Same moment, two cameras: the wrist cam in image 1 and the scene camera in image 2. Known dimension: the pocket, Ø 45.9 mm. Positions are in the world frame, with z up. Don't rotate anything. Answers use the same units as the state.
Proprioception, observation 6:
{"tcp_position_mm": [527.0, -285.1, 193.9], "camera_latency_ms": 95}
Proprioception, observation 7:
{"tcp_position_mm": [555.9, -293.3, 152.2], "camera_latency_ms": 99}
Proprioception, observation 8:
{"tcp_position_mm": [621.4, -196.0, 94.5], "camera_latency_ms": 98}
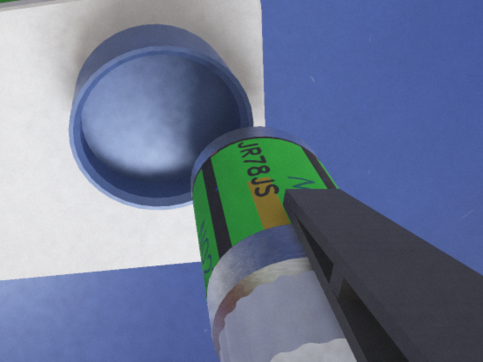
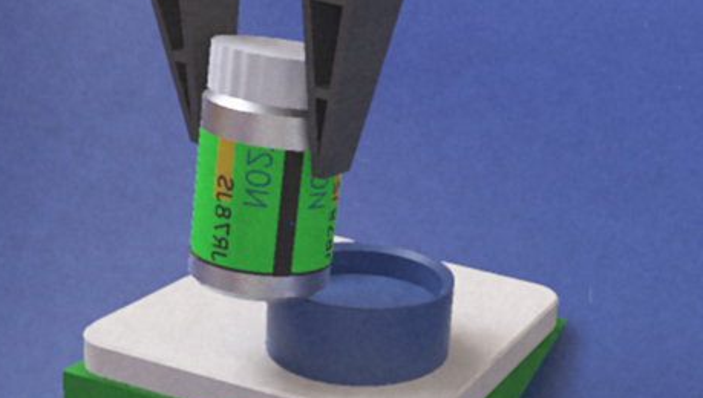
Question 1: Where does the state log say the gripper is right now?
[621.4, -196.0, 94.5]
